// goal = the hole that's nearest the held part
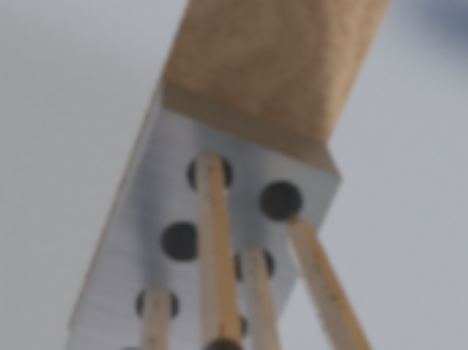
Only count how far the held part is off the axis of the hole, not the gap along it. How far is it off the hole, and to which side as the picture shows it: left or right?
1.4 mm to the right
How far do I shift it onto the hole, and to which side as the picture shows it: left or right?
1.4 mm to the left
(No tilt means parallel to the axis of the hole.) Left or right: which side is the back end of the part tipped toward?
Right
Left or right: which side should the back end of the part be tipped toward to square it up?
Left
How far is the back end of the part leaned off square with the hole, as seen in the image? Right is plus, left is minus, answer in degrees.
3°
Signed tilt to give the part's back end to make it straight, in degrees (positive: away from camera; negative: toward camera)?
-2°
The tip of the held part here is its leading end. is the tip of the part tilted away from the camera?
no
